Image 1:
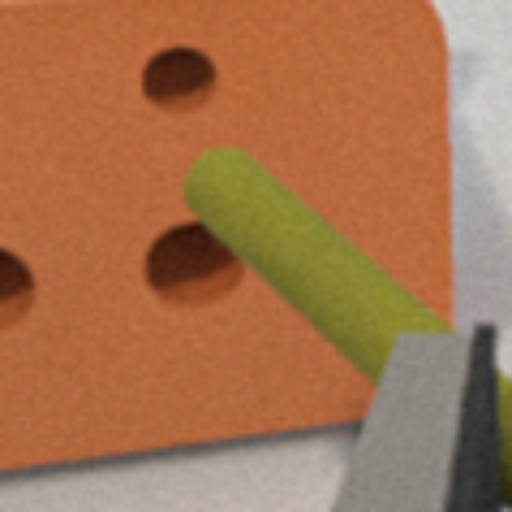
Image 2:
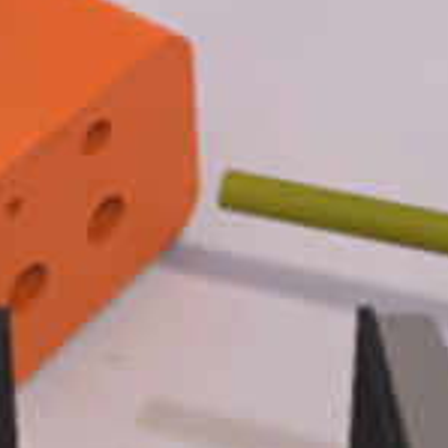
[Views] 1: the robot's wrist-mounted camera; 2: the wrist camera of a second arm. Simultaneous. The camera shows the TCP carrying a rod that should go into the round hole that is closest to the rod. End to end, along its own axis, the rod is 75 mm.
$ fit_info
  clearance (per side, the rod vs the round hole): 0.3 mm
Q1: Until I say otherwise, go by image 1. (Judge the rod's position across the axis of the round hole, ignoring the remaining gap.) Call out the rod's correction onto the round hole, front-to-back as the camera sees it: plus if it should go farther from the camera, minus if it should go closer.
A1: +2 mm

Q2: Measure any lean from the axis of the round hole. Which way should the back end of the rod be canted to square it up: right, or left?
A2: It should be canted left.

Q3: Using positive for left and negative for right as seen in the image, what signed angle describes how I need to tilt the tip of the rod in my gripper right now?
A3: -20°

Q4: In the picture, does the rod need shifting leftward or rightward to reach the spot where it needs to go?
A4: It needs shifting leftward.
